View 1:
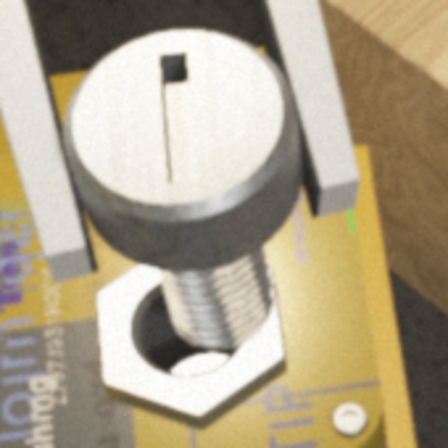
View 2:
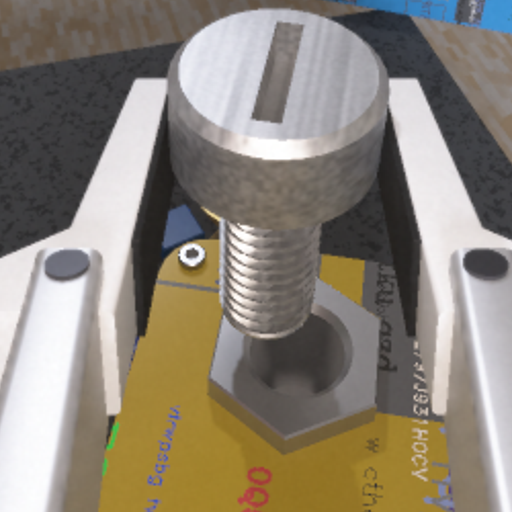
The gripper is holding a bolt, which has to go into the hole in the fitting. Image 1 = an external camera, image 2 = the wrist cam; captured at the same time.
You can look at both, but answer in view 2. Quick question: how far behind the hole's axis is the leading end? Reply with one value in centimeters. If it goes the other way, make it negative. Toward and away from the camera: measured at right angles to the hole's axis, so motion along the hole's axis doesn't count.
0.29
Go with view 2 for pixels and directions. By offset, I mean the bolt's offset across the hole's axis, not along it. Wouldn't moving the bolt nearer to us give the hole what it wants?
Yes
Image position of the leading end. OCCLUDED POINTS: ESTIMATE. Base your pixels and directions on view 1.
[223, 306]
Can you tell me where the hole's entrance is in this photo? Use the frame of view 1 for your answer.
[189, 324]
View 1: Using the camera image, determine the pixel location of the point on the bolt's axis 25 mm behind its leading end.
[202, 219]
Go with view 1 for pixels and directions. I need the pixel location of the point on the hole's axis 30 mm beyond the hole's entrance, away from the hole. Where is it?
[162, 223]
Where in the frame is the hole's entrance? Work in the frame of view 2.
[297, 347]
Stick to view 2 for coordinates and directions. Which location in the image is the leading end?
[266, 300]
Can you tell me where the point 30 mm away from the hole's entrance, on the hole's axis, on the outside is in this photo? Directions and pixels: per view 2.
[307, 231]
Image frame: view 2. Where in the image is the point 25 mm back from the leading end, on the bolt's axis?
[272, 199]
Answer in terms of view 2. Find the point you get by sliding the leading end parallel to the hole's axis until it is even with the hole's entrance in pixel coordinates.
[265, 329]
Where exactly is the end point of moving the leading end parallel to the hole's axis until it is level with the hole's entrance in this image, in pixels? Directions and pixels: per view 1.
[229, 332]
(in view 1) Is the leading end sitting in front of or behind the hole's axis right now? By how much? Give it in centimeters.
in front, 0.31 cm
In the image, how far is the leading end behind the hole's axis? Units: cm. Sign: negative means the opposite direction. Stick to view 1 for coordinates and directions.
-0.31
